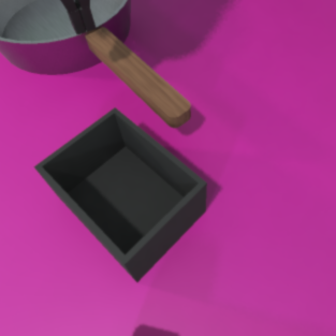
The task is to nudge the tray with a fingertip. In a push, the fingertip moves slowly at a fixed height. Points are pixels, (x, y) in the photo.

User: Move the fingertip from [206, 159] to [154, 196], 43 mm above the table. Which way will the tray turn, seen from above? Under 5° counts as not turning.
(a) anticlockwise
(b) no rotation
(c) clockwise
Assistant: c

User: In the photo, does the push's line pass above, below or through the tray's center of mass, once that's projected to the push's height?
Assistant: Below it

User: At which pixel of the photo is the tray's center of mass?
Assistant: [126, 193]

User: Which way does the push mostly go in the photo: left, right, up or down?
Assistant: left
